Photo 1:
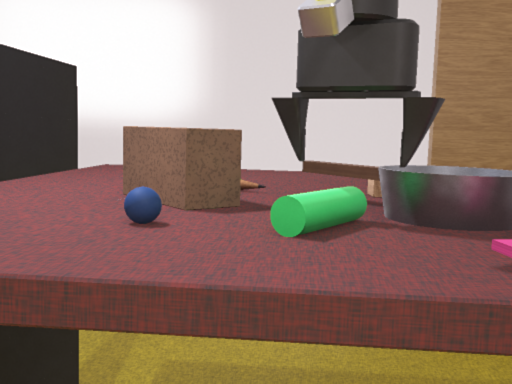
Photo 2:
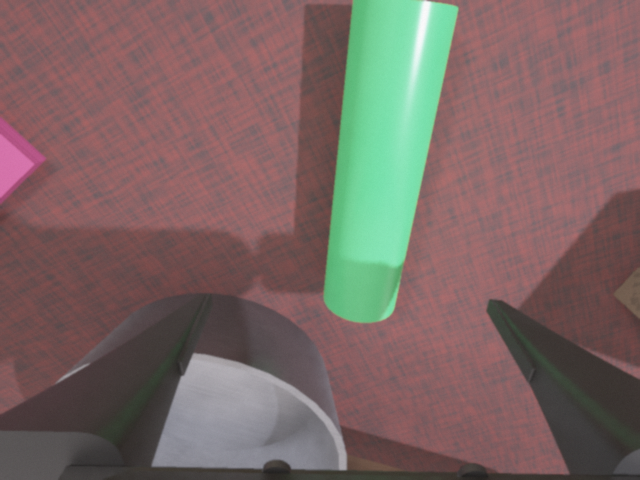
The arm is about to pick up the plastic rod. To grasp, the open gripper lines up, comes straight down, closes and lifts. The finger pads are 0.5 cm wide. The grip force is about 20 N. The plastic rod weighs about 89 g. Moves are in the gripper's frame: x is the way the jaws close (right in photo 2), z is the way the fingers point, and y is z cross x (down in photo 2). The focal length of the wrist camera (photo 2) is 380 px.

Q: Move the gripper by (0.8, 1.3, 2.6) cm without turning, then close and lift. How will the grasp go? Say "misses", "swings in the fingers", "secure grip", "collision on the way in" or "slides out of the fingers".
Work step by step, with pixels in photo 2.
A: Open fingertips: (252, 287) and (476, 291)
Their height above the table: 3.0 cm
Way in: clear.
The fingers overlap it by 0.3 cm from their tips.
They meet a corner or a slope.
That's too steep for friction to hold.
Answer: slides out of the fingers
